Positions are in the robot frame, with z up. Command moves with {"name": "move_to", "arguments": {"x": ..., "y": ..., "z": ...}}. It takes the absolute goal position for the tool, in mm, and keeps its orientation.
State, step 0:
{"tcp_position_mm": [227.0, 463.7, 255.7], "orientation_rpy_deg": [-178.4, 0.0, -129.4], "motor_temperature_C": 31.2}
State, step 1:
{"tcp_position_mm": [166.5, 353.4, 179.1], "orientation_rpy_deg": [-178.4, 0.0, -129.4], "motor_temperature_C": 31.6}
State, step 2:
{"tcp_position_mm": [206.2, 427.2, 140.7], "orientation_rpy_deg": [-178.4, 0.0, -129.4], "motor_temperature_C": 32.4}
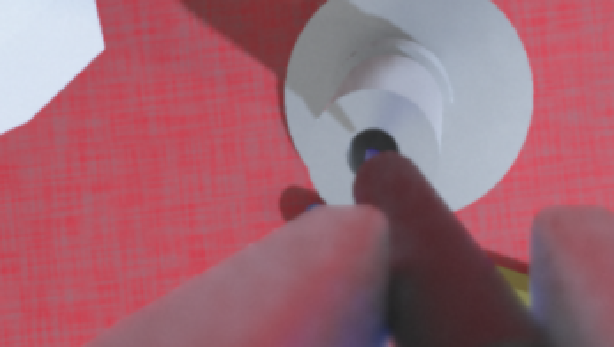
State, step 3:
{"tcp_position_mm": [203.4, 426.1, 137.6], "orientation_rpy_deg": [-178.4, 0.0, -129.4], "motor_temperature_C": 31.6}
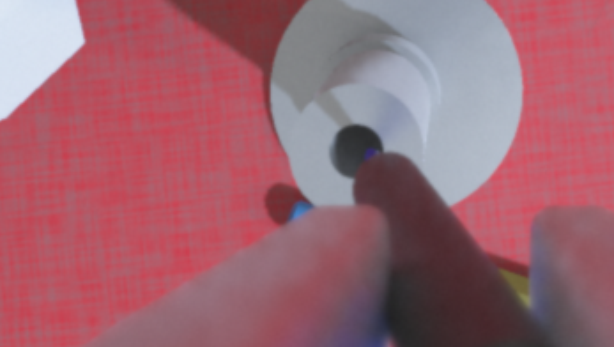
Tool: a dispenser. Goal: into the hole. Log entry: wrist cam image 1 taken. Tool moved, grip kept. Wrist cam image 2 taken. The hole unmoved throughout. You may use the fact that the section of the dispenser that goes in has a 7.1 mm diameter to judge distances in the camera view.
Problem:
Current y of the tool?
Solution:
426.1

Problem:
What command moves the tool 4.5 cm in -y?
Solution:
{"name": "move_to", "arguments": {"x": 203.4, "y": 381.1, "z": 137.6}}
